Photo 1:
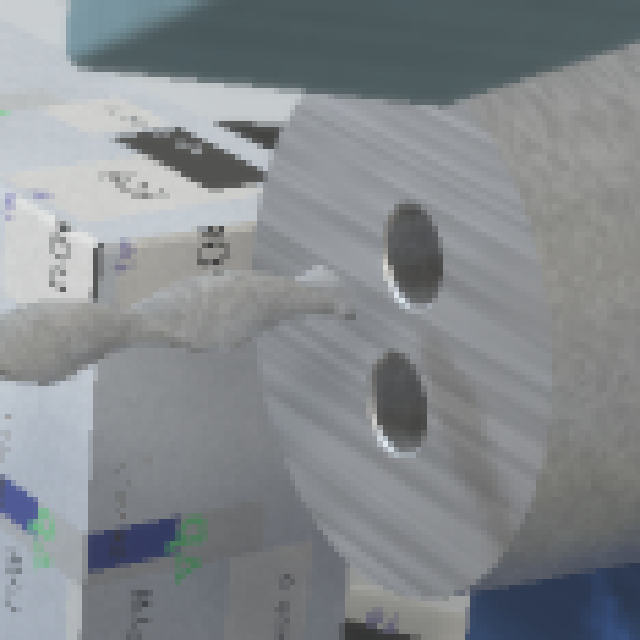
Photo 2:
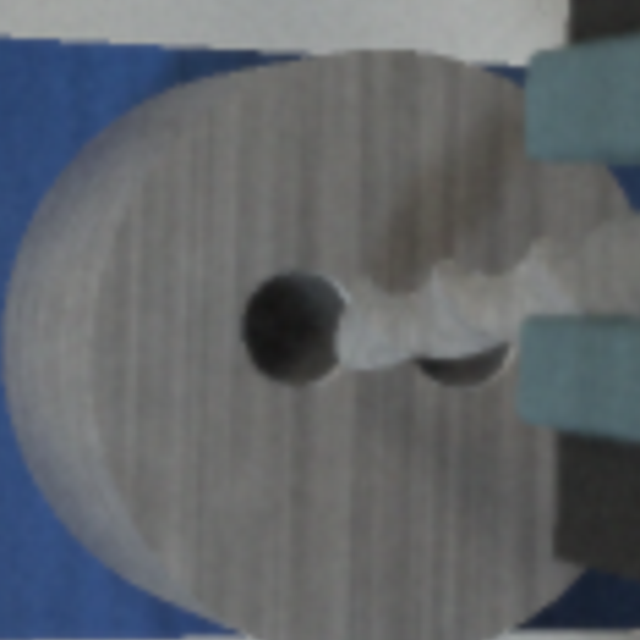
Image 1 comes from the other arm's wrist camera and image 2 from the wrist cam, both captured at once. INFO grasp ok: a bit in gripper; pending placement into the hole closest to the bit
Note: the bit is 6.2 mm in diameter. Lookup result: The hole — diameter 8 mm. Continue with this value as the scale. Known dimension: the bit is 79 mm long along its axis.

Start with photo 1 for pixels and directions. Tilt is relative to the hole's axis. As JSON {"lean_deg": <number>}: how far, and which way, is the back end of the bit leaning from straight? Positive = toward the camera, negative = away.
{"lean_deg": 4.8}

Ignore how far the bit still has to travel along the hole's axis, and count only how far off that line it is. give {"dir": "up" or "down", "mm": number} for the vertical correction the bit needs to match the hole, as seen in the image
{"dir": "up", "mm": 1.9}

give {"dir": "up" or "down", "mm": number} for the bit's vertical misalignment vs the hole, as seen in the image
{"dir": "down", "mm": 1.9}
